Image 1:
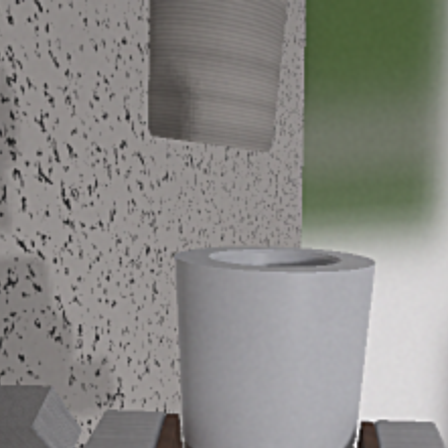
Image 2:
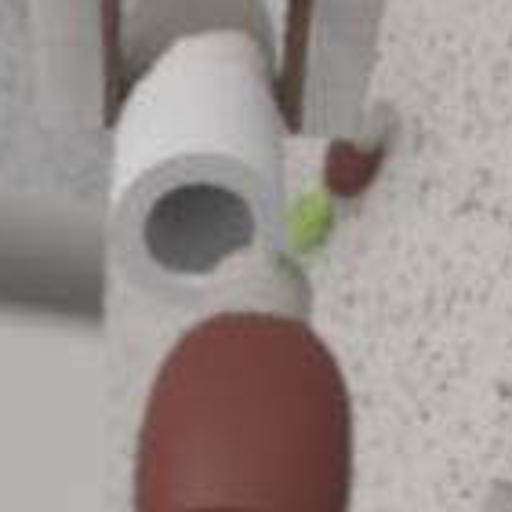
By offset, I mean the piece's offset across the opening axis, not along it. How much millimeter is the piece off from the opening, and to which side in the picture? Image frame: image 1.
7.1 mm to the left

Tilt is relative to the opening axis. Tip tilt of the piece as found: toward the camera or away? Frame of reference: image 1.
As found, the tip is tilted 2.0° away from the camera.

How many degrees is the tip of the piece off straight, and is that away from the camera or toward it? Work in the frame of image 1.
2.0°, away from the camera

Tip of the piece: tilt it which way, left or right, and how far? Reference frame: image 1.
5.1° to the right

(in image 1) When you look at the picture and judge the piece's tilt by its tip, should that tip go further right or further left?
The tip should go further right.

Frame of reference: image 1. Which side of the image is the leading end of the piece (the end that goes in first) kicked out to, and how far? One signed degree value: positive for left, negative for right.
5.1°
